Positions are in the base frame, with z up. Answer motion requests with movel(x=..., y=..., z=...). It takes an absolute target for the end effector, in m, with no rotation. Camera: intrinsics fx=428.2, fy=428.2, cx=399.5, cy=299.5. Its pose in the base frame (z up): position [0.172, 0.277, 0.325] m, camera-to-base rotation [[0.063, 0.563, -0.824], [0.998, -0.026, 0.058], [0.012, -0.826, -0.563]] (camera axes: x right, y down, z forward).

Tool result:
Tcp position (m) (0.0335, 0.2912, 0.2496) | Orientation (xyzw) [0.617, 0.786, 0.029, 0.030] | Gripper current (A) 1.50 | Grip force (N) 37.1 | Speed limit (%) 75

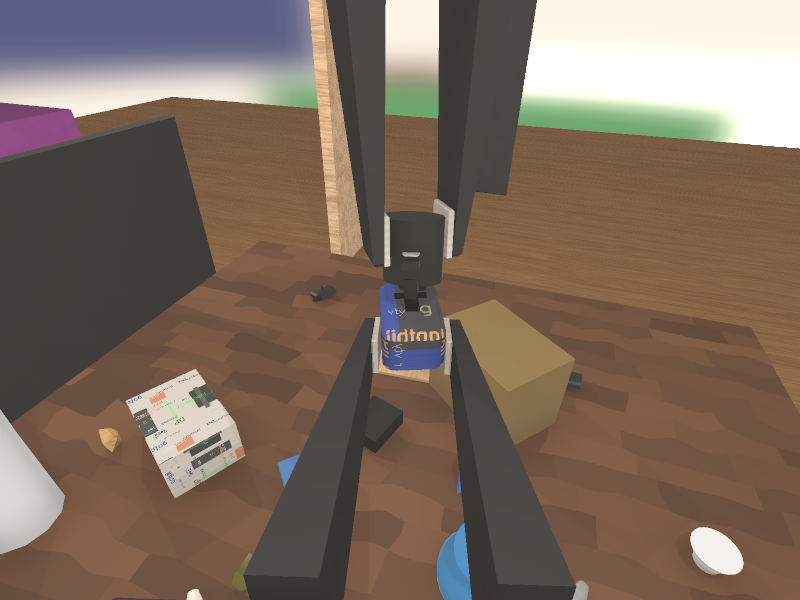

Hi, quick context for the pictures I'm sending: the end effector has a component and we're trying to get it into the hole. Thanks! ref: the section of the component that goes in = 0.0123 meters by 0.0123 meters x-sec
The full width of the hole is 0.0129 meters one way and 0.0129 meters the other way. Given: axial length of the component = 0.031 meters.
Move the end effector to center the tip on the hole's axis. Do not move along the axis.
movel(x=0.0337, y=0.2911, z=0.2496)

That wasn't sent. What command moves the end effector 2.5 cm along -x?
movel(x=0.0085, y=0.2912, z=0.2496)
